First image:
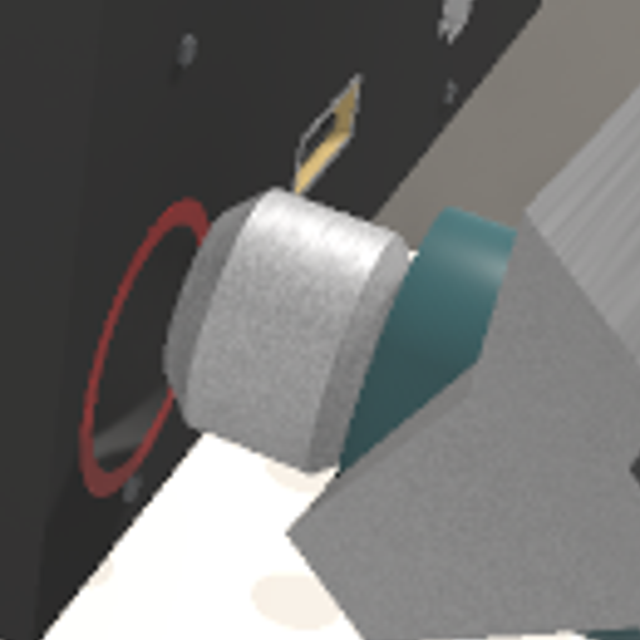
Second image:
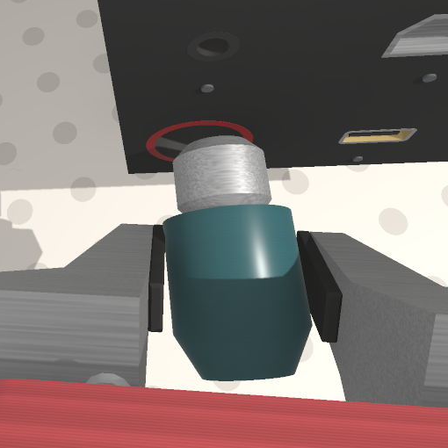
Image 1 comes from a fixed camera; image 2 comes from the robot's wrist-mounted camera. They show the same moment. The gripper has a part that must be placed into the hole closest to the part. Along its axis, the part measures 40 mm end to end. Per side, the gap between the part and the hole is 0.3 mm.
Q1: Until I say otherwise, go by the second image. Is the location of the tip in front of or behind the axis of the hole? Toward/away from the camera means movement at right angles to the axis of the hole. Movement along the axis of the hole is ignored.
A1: In front

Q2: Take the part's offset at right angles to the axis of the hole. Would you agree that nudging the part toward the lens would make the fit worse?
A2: Yes

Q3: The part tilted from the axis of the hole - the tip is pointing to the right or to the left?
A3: Left

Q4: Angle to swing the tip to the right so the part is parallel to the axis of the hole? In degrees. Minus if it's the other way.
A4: +2

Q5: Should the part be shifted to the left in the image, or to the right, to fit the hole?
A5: It should be shifted to the left.

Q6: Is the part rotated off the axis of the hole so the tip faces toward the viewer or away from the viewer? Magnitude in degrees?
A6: Toward, 5 degrees

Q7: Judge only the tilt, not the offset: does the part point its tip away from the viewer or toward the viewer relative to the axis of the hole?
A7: Toward

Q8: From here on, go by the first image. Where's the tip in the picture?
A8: [199, 293]

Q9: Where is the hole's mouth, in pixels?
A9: [146, 347]

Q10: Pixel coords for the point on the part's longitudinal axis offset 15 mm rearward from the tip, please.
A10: [406, 374]

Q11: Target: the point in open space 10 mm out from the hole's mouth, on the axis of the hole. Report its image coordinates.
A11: [282, 395]

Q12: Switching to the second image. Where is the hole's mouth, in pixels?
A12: [199, 143]

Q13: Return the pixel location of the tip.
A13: [216, 146]

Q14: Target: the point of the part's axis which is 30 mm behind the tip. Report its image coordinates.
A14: [238, 311]

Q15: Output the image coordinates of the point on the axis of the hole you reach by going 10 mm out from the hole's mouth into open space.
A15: [203, 191]

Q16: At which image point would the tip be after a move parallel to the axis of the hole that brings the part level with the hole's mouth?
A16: [214, 135]

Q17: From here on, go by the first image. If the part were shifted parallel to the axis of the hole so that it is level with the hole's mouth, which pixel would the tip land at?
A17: [169, 283]
